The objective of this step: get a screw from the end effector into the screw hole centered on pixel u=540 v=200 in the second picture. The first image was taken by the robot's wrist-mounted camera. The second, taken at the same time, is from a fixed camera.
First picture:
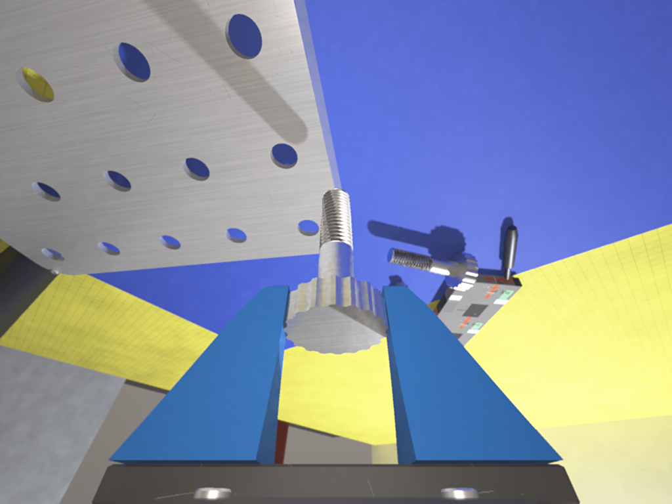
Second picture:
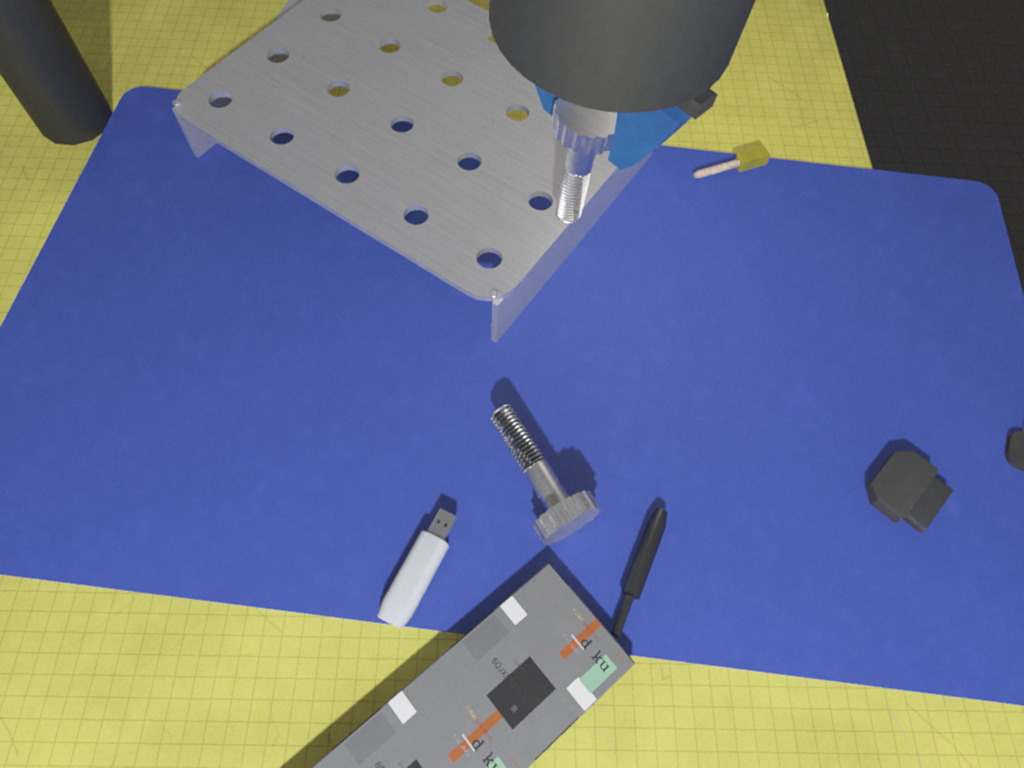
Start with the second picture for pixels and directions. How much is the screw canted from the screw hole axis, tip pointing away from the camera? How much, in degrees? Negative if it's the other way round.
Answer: 1
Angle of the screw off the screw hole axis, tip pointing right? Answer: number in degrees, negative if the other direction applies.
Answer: -2
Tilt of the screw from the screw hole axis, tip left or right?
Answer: Left
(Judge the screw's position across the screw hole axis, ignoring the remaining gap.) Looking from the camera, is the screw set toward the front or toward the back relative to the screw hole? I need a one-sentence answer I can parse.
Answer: It is set toward the front.
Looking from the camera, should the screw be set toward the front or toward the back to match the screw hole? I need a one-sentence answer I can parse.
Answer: It should be set toward the back.
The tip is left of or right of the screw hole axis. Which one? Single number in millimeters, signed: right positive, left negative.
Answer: 13.7
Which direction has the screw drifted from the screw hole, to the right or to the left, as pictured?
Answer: It has drifted to the right.
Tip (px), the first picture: (336, 199)
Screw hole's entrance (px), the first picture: (284, 156)
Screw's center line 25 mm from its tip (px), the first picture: (336, 239)
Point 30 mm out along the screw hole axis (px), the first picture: (270, 196)
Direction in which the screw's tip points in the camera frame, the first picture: [0.00, -0.73, 0.69]
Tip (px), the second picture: (567, 213)
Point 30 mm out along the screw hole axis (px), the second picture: (545, 156)
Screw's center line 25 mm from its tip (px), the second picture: (576, 176)
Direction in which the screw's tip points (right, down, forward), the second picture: [-0.08, 0.43, 0.90]
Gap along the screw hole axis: 18.3 mm
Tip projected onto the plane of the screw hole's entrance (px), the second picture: (563, 239)
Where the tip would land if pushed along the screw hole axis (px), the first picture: (337, 175)
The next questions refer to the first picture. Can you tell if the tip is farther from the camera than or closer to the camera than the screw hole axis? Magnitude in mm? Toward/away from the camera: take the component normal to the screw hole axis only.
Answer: 2.8 mm farther
